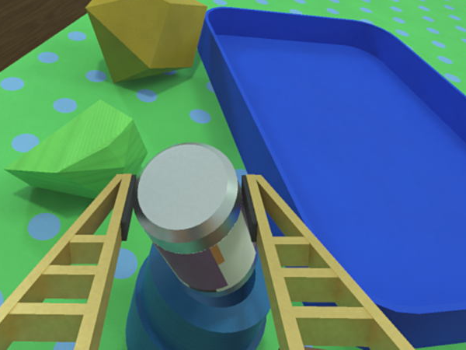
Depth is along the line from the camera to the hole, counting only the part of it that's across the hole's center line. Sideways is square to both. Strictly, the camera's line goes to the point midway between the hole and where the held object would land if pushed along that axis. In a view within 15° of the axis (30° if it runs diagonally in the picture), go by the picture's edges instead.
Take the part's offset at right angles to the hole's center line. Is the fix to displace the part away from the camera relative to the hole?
Yes

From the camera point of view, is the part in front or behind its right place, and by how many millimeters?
In front, 5.6 mm

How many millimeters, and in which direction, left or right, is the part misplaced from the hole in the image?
0.8 mm, left

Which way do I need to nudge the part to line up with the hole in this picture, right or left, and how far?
Right, 0.8 mm

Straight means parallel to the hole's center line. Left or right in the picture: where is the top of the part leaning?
Left

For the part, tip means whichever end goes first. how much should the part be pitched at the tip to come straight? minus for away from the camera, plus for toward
+22°

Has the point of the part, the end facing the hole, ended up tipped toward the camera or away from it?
Away from it

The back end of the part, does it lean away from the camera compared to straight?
No
